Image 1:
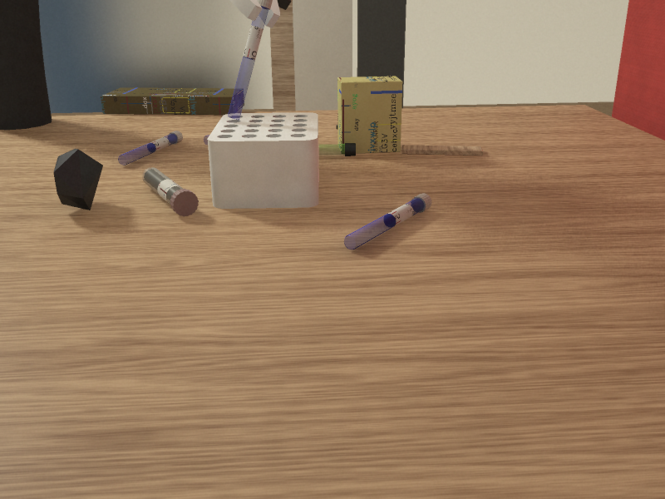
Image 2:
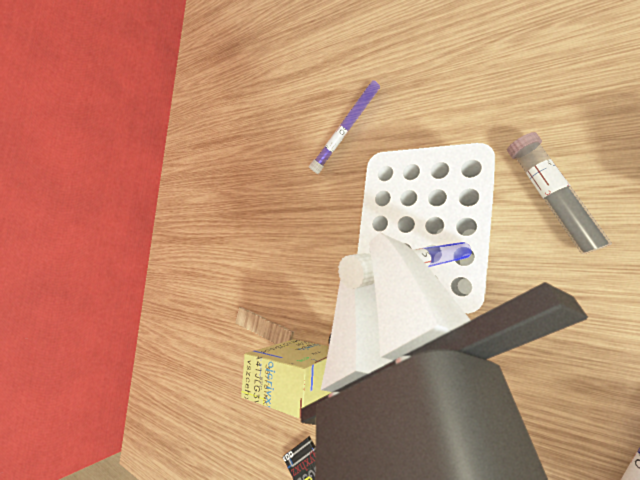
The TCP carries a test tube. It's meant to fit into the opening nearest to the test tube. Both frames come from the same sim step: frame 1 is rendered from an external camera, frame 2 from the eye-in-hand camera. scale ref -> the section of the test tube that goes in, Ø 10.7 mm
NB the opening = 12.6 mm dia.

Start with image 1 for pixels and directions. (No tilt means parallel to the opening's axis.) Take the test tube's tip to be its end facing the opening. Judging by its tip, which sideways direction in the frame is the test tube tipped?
Left
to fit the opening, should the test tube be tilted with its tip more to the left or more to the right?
right
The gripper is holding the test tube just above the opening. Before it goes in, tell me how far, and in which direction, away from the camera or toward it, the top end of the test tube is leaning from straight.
10 degrees, away from the camera
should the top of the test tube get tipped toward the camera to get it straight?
yes
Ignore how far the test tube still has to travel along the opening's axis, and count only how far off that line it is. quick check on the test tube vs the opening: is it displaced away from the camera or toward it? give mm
toward the camera, 3.8 mm
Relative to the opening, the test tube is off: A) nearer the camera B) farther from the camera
A
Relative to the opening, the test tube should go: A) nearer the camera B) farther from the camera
B
